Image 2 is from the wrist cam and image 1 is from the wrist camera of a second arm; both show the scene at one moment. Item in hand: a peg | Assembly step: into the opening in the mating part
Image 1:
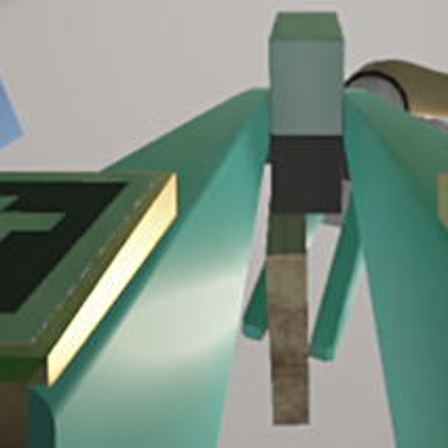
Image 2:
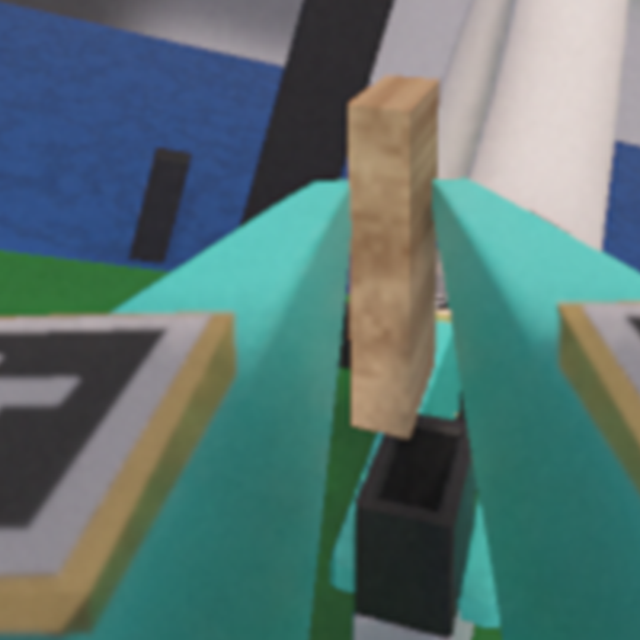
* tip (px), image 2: (396, 392)
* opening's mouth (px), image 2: (420, 461)
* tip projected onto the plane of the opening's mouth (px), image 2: (395, 447)
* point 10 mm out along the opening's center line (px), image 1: (306, 214)
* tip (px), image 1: (286, 223)
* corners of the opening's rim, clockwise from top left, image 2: (406, 421), (458, 431), (437, 508), (377, 495)
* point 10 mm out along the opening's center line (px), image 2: (421, 409)
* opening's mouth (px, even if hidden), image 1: (306, 180)
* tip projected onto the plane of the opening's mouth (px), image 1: (286, 185)

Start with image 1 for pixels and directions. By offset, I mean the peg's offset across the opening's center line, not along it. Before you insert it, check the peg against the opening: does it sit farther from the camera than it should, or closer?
Closer

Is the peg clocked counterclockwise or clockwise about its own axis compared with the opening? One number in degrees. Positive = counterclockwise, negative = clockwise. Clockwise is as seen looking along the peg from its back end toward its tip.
-2
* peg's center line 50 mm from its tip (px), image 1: (290, 362)

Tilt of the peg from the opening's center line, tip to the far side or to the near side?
near side

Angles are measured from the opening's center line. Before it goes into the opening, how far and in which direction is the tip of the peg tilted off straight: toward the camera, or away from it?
6° toward the camera

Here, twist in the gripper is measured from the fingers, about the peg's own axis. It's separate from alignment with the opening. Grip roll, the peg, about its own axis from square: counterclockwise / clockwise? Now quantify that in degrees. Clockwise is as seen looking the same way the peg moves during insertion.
clockwise, 17 deg
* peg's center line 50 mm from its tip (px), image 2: (396, 140)

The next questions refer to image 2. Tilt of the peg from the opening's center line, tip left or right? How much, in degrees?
0 deg
